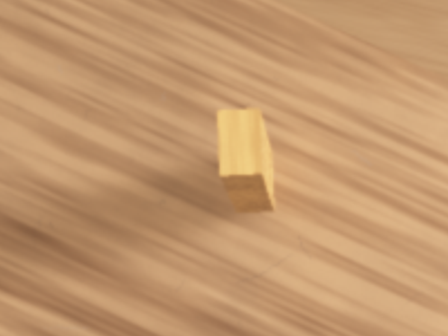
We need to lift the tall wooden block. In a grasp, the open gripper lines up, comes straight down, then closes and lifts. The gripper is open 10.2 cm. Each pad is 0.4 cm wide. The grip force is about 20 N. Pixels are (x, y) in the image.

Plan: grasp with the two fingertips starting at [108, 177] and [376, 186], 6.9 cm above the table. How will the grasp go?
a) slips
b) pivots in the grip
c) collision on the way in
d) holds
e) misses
d
